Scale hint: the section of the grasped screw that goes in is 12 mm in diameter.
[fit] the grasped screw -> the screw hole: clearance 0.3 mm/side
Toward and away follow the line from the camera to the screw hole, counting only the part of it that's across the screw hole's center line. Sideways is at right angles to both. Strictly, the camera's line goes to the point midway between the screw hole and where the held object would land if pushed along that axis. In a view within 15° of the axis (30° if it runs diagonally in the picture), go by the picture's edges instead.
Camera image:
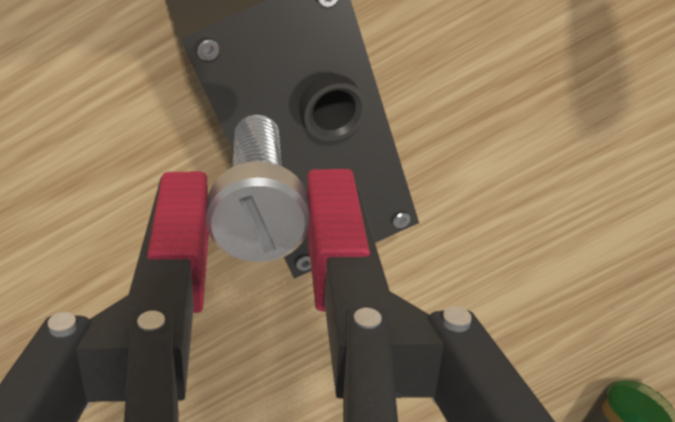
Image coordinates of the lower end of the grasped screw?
(256, 133)

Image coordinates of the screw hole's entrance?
(335, 112)

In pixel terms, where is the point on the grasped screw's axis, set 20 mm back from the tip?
(257, 174)

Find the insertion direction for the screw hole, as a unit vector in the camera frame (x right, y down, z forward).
[-0.22, -0.55, 0.80]

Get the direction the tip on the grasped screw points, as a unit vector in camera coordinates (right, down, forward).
[0.00, -0.55, 0.84]

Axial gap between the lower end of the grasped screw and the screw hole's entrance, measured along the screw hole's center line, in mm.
7.2 mm

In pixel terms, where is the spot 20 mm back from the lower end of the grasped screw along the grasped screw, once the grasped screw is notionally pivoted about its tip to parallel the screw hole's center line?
(275, 174)

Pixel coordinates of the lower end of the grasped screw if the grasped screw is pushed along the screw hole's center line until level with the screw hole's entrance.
(250, 120)

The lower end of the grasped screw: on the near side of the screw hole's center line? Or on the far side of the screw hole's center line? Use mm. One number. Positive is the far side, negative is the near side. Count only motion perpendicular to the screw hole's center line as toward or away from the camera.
-11.4

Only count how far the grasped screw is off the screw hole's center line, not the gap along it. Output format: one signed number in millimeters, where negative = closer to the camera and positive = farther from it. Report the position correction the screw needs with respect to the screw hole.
11.4

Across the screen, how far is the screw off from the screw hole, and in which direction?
21.2 mm to the left

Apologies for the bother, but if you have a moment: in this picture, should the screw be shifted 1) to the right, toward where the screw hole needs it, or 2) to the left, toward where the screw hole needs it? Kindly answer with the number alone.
1

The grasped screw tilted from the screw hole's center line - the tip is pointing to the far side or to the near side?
Far side

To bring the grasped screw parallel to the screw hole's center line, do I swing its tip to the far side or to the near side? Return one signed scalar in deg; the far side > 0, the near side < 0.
-7

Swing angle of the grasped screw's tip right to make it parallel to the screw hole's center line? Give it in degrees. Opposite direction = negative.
-11
